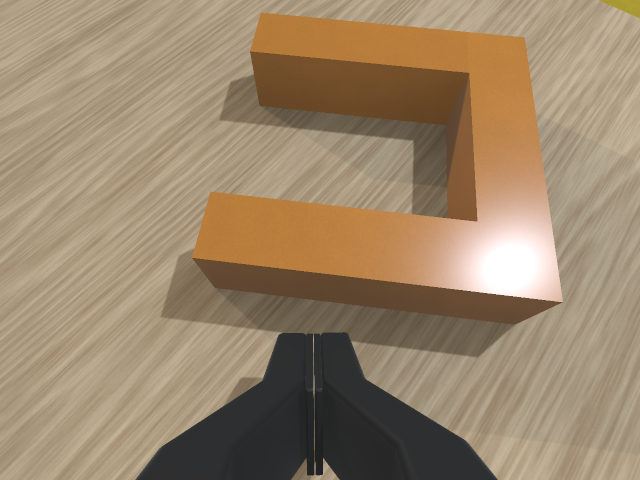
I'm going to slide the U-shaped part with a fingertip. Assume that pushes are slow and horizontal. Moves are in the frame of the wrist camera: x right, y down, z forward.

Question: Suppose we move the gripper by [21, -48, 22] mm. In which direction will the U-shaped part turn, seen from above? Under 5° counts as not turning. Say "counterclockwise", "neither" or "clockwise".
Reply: neither

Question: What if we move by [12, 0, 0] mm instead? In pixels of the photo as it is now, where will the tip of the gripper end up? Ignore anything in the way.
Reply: [357, 369]

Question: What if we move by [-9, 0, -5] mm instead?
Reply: [278, 376]
